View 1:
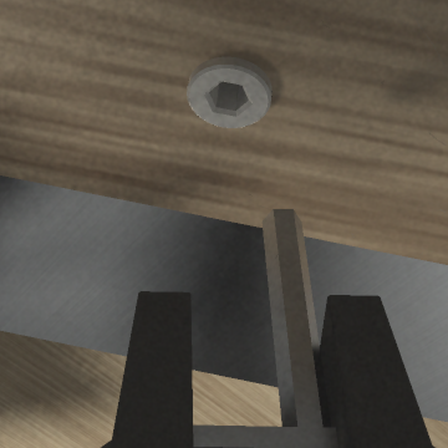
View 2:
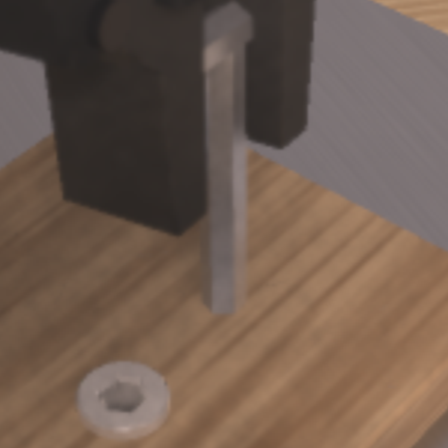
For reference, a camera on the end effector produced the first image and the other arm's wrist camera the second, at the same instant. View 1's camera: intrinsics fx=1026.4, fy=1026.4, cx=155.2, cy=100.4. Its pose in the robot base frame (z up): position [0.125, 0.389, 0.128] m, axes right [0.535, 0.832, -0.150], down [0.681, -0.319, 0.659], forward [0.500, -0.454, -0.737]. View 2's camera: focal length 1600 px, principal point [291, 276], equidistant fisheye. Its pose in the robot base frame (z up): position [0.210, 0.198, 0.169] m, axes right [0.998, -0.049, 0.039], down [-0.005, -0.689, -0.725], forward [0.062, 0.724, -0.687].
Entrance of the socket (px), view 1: [228, 99]
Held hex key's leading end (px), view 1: [281, 220]
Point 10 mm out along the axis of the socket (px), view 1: [221, 148]
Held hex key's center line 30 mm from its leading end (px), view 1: [303, 404]
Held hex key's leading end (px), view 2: [223, 304]
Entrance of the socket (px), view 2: [122, 393]
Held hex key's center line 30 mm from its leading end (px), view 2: [221, 81]
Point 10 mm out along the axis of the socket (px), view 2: [119, 337]
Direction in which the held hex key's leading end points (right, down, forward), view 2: [-0.01, 0.83, 0.56]
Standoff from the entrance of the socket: 13 mm
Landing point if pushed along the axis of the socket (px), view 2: [222, 378]
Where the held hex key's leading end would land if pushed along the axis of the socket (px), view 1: [287, 153]
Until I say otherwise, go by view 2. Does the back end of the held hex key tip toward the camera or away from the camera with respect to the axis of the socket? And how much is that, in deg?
Away, 10°
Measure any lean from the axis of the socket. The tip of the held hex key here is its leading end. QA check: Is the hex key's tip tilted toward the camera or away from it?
The tip is tilted 10° toward the camera.
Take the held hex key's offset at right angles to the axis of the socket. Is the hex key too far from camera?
Yes
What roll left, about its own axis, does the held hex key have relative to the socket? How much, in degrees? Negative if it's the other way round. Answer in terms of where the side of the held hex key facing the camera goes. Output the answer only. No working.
-7
